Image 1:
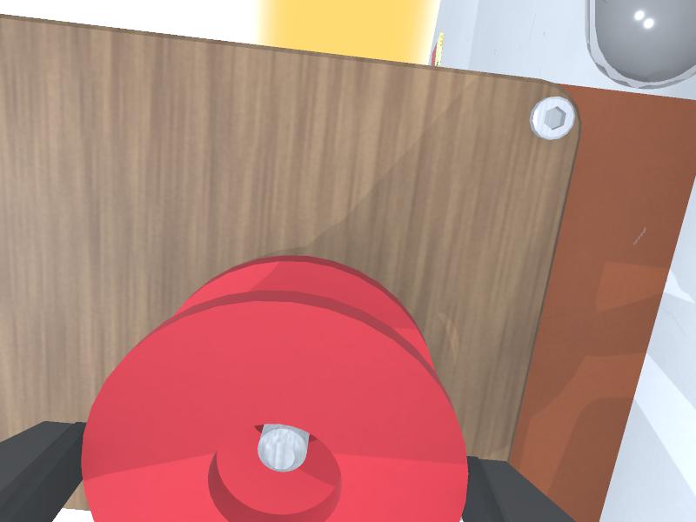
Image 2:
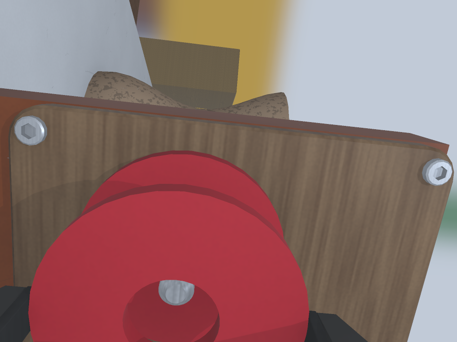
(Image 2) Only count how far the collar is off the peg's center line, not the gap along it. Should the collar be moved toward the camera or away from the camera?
toward the camera
